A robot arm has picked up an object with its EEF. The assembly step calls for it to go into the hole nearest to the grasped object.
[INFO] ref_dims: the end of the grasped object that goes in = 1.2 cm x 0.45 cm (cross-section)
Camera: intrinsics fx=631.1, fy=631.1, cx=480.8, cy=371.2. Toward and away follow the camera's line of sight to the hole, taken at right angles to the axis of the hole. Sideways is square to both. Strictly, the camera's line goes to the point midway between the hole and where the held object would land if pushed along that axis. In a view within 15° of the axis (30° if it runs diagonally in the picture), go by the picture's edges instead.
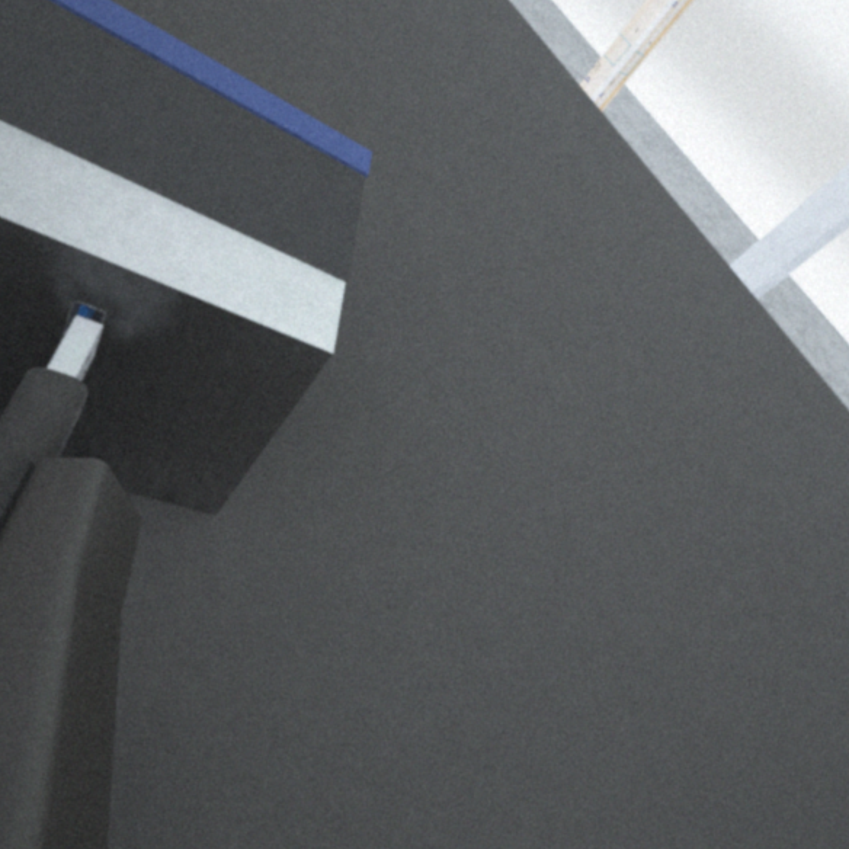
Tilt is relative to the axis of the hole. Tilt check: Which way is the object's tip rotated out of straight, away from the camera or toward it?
The tip is rotated 10° toward the camera.

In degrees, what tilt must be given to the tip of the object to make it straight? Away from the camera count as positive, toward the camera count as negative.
+10°

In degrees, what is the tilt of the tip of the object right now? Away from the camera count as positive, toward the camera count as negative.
-10°

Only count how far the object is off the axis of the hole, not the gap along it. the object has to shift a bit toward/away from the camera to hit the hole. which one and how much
away, 3 mm

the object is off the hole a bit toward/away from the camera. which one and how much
toward, 3 mm

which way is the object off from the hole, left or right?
right
